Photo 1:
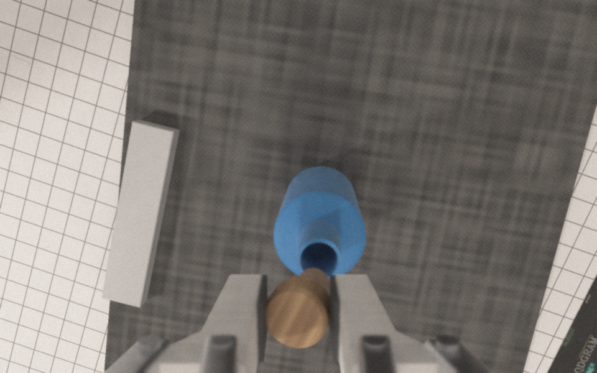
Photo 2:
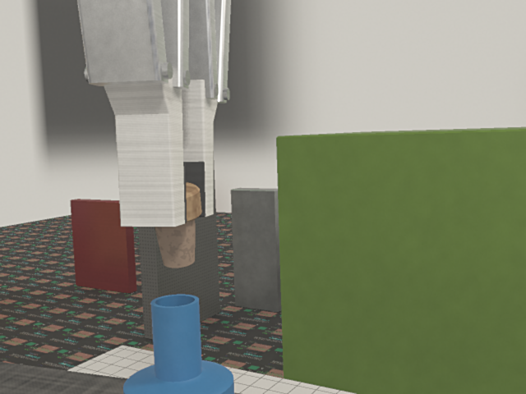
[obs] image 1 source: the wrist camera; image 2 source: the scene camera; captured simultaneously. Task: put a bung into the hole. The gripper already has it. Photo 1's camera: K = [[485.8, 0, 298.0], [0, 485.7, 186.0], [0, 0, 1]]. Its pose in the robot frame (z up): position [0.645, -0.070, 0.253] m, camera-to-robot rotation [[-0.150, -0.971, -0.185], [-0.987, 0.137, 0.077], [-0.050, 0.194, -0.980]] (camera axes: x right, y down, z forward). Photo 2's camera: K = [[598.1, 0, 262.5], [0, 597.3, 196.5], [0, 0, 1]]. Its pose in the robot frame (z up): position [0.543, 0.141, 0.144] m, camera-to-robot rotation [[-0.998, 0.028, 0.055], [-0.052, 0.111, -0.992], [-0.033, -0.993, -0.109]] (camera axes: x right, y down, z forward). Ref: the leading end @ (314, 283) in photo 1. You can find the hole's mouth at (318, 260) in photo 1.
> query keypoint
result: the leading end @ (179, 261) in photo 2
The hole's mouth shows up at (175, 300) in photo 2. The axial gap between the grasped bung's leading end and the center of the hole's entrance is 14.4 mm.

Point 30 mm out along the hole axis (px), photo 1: (318, 295)
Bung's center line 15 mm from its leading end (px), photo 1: (303, 302)
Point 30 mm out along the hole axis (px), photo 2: (170, 215)
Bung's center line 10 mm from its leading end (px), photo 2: (176, 234)
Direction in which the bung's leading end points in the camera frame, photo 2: [0.06, 0.95, 0.30]
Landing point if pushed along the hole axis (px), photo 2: (181, 302)
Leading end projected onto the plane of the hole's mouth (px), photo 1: (314, 267)
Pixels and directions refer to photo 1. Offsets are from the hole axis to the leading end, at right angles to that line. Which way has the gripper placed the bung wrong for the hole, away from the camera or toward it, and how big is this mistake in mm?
Away from the camera, 3 mm.
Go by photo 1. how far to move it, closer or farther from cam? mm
closer, 3 mm
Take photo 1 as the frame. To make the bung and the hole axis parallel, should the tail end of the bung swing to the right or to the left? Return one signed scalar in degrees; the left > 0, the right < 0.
-11
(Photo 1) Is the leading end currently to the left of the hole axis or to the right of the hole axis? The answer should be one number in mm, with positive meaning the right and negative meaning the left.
-1
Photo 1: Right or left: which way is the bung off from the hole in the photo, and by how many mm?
Left, 1 mm
